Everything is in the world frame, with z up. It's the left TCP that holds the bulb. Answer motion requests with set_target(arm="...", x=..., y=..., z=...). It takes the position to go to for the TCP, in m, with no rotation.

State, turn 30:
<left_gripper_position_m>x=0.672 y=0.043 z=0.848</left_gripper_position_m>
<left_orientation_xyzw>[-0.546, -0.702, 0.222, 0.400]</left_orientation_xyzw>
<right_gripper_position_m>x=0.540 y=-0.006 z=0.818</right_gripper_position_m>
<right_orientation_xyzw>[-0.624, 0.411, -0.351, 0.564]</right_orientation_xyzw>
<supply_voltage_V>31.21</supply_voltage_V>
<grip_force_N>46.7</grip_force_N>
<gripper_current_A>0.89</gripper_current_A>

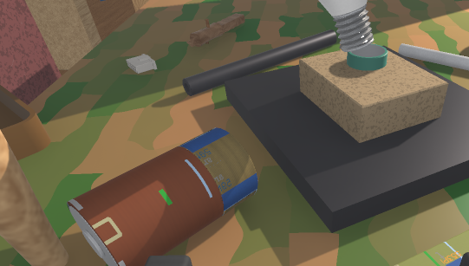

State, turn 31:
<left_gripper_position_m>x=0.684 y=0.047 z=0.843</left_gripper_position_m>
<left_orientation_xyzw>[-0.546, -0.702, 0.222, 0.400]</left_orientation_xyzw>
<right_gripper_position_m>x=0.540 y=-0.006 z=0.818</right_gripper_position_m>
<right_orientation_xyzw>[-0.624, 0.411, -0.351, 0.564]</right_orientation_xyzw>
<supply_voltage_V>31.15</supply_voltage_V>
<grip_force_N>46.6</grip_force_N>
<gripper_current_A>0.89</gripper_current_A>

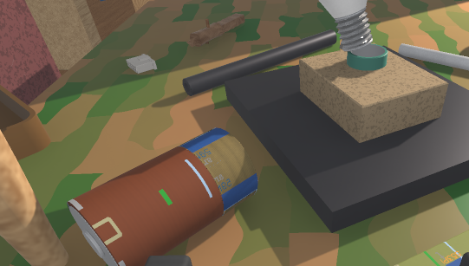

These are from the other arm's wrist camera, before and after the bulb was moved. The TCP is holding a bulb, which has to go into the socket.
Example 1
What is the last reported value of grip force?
46.6 N

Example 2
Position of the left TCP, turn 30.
x=0.672 y=0.043 z=0.848
